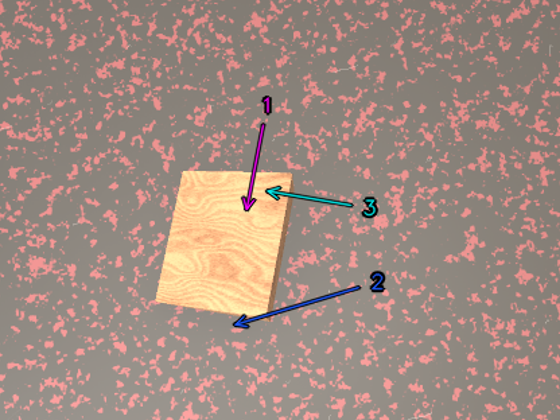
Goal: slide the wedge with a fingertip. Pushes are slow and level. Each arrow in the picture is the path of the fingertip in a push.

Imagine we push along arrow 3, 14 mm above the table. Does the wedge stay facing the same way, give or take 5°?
No
